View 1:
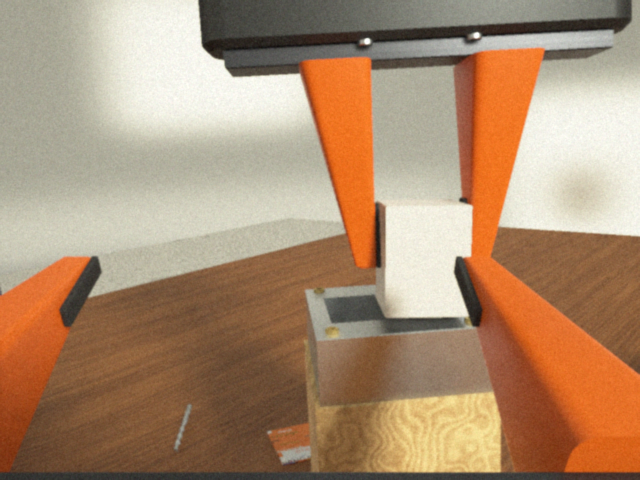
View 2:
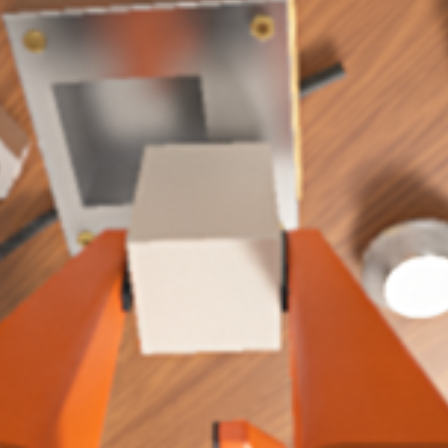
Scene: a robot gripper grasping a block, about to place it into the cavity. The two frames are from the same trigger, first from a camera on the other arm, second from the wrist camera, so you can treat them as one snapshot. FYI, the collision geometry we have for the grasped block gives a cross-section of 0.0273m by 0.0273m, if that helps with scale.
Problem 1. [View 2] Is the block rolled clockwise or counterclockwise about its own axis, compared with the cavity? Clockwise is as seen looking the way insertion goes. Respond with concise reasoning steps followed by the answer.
Across its leading end, its midline runs from (151, 197) to (270, 194)
Matched to the cavity, that would run from (152, 200) to (269, 191)
So it's rolled about 4° clockwise
Final answer: clockwise

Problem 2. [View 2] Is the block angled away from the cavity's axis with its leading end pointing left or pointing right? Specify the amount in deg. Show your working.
Leading end at (210, 196)
30 mm back along its center line: (208, 277)
If it were straight, that would be at (202, 281)
The difference has a component of 5.1 px right
At about 5.13 px/mm, that's 5.1 / 5.13 = 1.0 mm
Its tail end leans asin(1.0 / 30) = 2° that way, so its leading end points left
Final answer: left, 2°

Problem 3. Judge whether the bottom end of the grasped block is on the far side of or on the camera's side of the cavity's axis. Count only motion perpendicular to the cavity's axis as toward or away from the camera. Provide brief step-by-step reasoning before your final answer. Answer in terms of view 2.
View 2: leading end at (210, 196), cavity at (137, 145)
View 1: leading end at (419, 306), cavity at (370, 306)
Let g be the gap along the axis, d the offset away from view 2's camera, and s the offset to the right in view 2
s ≈ 18.4 mm
In view 2 it looks 6.4 mm out along the axis: 0.51 g + 0.85 d - 0.1 s = 6.4
In view 1 it looks -0.5 mm out along the axis: 0.96 g - 0.29 d - 0.04 s = -0.5
Solving: g = 2.7 mm, d = 8.1 mm
Final answer: far side

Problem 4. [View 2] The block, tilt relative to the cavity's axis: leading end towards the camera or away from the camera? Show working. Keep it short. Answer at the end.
Leading end at (210, 196)
30 mm back along its center line: (208, 277)
If it were straight, that would be at (202, 281)
The difference has a component of 4.8 px towards the camera
At about 3.93 px/mm, that's 4.8 / 3.93 = 1.2 mm
Its tail end leans asin(1.2 / 30) = 2° that way, so its leading end points away from the camera
Final answer: away

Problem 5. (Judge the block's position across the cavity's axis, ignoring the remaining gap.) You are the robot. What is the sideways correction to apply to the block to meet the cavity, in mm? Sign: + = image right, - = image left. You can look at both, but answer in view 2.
-18.4 mm

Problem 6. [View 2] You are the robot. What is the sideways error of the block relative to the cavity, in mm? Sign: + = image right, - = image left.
+18.4 mm
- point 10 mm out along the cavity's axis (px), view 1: (369, 280)
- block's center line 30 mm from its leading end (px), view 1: (420, 221)
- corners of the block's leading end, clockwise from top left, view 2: (146, 144), (270, 142), (269, 242), (156, 245)
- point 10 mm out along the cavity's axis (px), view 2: (130, 168)
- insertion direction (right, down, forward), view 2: [0.00, -0.57, 0.82]
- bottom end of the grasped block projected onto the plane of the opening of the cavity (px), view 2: (211, 189)
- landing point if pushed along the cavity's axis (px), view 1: (419, 314)
